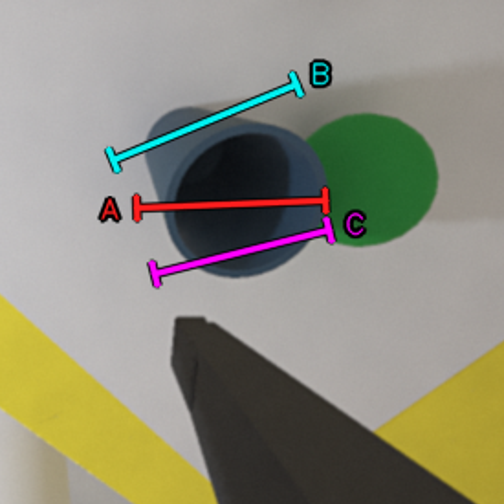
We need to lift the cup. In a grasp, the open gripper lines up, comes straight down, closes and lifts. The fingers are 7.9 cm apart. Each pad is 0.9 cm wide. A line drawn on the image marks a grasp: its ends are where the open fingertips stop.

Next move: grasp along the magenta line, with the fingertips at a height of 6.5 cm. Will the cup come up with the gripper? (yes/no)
no
